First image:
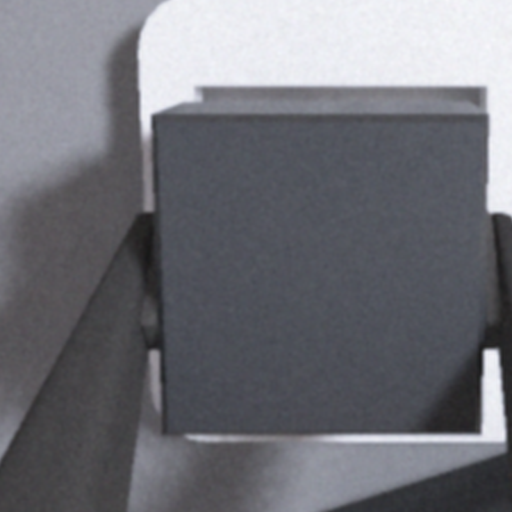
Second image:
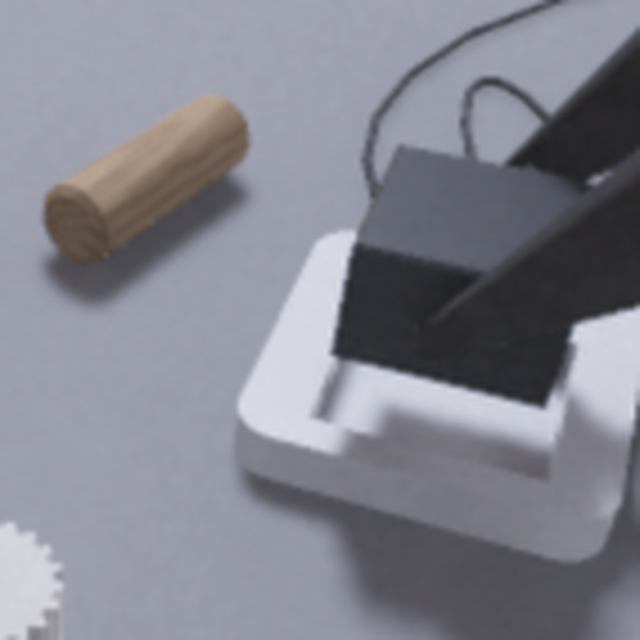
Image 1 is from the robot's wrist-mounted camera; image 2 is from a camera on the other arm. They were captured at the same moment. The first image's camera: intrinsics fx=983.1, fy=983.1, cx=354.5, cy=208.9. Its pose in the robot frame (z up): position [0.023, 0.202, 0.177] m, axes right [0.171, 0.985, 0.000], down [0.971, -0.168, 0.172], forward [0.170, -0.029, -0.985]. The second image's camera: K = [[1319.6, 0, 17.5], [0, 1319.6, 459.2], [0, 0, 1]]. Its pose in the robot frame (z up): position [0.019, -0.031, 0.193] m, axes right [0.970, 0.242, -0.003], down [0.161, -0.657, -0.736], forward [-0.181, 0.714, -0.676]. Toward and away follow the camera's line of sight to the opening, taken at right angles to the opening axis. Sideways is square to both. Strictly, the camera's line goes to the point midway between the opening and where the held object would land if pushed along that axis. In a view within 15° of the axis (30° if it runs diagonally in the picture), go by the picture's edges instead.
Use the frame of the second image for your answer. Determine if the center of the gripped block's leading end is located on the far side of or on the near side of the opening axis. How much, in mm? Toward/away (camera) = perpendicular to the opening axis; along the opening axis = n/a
1.8 mm to the near side
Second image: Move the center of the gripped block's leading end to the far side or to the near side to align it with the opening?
far side
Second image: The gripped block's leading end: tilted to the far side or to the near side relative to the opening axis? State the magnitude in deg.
0°
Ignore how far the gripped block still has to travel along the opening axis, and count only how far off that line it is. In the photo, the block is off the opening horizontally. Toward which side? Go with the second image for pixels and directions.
The left side
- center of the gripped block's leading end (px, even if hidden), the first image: (327, 237)
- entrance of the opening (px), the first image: (341, 230)
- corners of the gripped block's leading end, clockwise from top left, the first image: (193, 107), (459, 107), (455, 362), (200, 362)
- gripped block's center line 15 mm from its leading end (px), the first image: (323, 260)
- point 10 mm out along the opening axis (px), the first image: (340, 243)
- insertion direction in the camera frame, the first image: [0.00, -0.17, 0.99]
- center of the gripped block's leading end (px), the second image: (453, 326)
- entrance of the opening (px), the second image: (448, 379)
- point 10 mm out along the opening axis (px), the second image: (458, 341)
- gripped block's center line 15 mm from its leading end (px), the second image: (470, 263)
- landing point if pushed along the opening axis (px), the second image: (438, 383)
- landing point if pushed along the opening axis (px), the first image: (329, 220)
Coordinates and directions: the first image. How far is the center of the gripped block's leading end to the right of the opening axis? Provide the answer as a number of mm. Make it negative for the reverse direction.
-1.9
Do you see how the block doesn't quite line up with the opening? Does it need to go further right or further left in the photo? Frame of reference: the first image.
It needs to go further right.
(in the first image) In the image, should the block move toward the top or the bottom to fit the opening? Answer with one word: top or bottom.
bottom
